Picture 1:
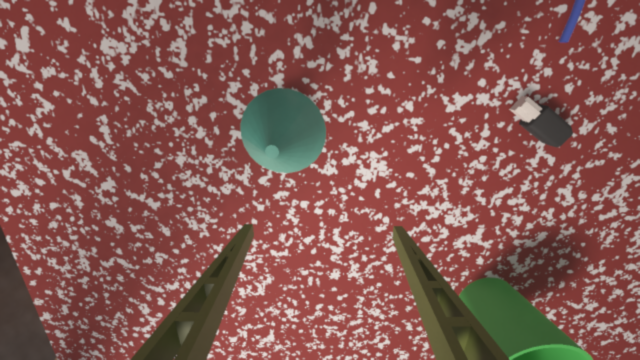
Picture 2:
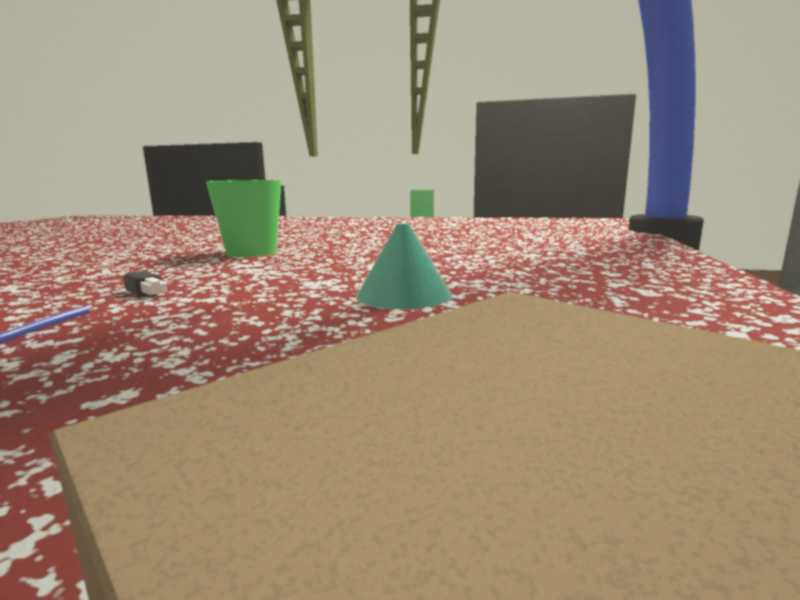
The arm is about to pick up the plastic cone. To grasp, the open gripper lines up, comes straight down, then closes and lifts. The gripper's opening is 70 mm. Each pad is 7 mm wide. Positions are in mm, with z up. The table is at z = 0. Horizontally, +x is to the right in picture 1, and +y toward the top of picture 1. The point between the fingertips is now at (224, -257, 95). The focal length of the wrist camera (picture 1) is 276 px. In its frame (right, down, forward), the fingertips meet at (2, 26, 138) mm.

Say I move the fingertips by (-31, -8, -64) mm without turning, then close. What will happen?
The fingers miss it, and close on air.

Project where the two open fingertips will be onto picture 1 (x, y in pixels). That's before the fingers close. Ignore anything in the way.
(233, 189) and (329, 191)

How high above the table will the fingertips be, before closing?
31 mm

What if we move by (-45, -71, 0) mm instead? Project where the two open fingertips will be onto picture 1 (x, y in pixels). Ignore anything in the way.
(190, 328) and (306, 331)

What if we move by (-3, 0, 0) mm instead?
(248, 229) and (387, 231)

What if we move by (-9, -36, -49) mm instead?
(262, 234) and (359, 236)

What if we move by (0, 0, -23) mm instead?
(262, 207) and (383, 209)
